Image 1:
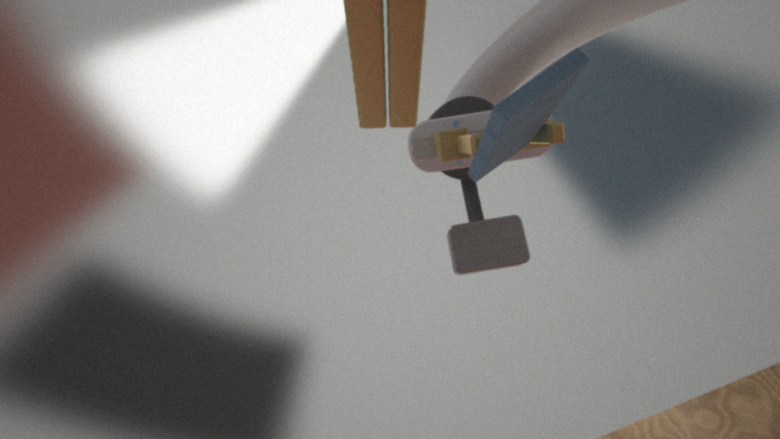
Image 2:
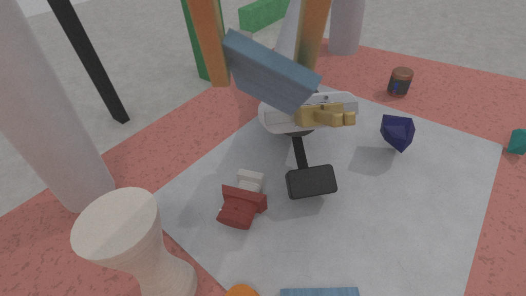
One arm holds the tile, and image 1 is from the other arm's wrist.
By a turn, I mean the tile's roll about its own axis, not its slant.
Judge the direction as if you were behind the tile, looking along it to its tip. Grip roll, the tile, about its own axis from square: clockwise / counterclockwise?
Clockwise
